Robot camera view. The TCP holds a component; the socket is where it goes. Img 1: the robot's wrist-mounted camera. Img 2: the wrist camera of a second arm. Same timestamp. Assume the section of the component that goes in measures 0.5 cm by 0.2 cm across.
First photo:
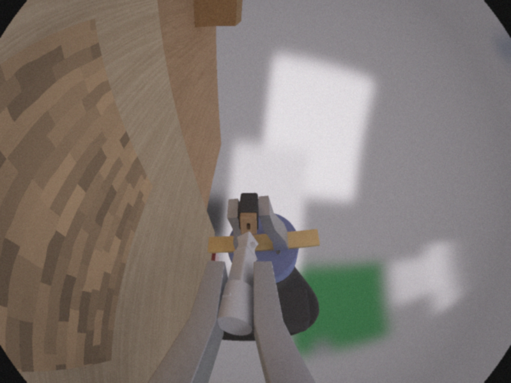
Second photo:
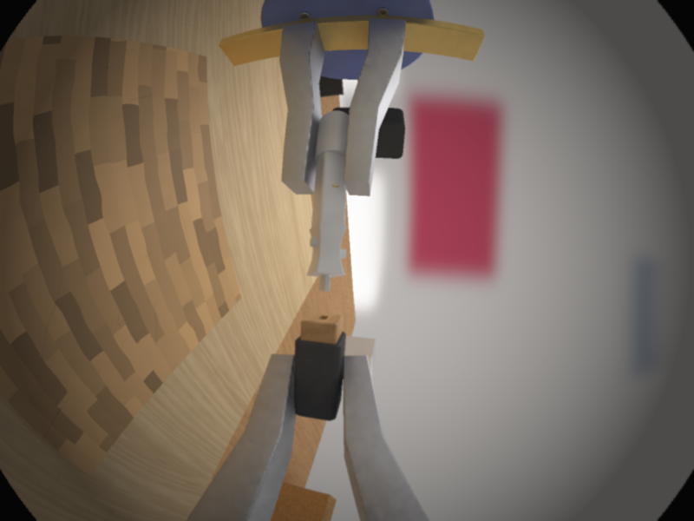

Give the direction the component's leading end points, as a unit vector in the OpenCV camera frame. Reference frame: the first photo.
[0.05, -0.31, 0.95]

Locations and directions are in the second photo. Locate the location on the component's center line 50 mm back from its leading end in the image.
[332, 145]

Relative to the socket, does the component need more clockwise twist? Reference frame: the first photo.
Yes.

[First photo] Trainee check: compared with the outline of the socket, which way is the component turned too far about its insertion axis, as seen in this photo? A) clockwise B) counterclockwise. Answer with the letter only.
B

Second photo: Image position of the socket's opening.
[323, 317]

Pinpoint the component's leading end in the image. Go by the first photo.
[248, 236]

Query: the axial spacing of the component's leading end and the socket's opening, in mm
8.2 mm

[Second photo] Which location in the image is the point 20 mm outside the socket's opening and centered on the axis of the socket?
[327, 251]

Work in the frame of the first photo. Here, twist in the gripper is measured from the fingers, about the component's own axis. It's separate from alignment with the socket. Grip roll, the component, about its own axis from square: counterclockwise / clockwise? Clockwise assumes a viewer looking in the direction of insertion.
counterclockwise

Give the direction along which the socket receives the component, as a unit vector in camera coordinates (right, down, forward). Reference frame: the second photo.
[-0.07, 1.00, -0.02]

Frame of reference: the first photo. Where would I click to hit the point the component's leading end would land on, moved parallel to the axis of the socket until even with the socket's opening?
[248, 228]

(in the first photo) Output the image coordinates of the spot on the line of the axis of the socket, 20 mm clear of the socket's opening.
[247, 248]

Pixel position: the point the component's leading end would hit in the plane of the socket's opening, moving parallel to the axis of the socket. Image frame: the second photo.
[322, 318]

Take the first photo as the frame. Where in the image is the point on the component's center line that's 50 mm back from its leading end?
[237, 303]

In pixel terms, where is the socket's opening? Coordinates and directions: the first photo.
[248, 226]

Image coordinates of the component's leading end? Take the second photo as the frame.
[324, 291]

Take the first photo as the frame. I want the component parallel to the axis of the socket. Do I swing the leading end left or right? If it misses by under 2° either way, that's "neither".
left

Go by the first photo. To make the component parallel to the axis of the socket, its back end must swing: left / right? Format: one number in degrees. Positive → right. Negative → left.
4

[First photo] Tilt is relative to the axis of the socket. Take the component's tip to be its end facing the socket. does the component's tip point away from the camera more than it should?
yes
